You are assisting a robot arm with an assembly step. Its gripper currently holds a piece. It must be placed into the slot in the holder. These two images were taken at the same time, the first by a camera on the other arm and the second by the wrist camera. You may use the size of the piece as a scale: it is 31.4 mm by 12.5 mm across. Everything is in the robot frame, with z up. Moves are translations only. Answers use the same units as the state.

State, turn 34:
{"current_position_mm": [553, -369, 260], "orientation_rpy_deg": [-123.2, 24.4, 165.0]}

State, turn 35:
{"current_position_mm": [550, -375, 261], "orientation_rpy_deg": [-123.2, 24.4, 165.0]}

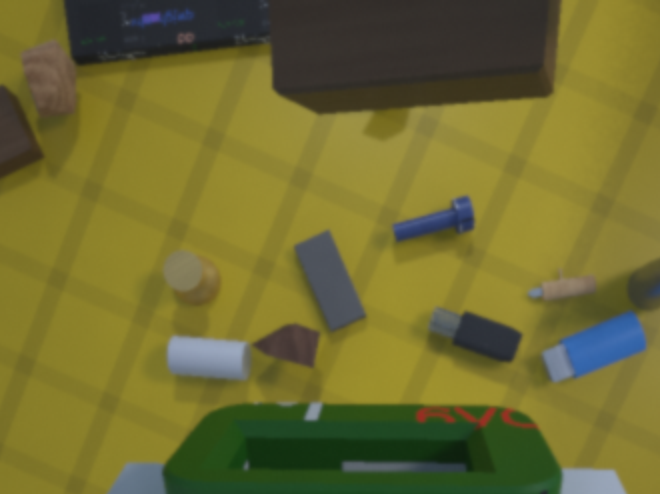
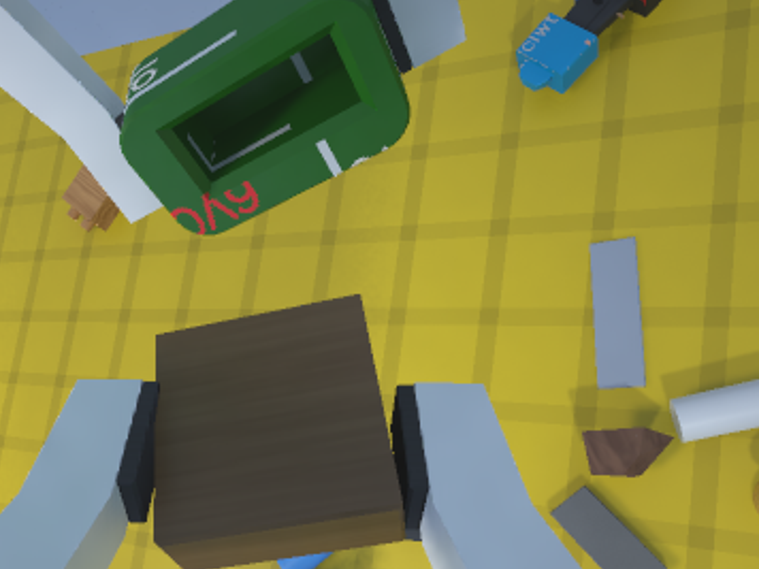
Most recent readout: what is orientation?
[-123.2, 24.4, 165.0]
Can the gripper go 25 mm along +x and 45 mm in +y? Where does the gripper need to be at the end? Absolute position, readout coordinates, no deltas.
[575, -330, 261]
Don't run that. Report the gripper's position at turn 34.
[553, -369, 260]
